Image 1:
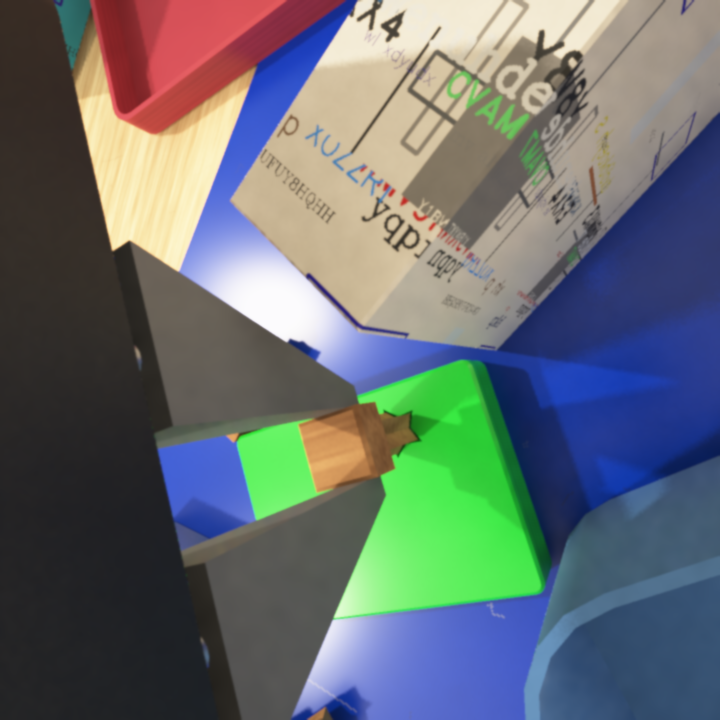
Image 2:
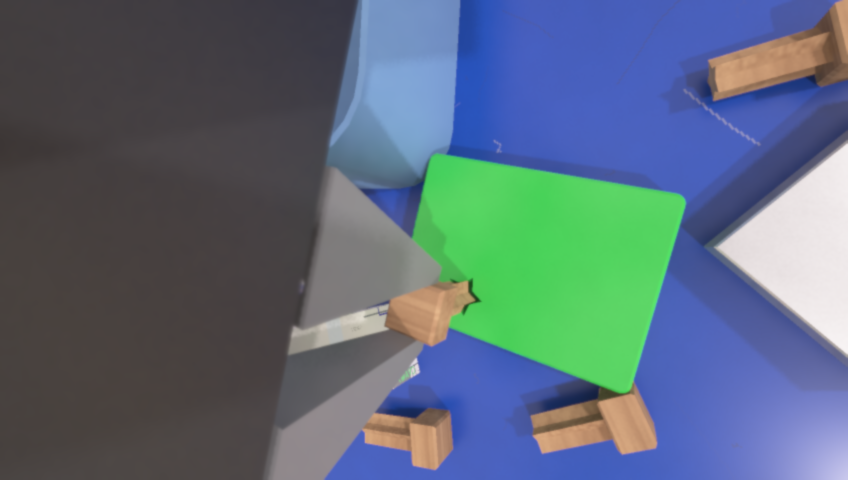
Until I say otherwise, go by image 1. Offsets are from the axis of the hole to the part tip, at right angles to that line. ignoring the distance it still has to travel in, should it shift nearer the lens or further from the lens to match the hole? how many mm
further from the lens, 1 mm

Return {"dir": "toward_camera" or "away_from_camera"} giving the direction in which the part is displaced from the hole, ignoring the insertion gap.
{"dir": "toward_camera"}

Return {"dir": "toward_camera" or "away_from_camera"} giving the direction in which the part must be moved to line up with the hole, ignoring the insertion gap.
{"dir": "away_from_camera"}
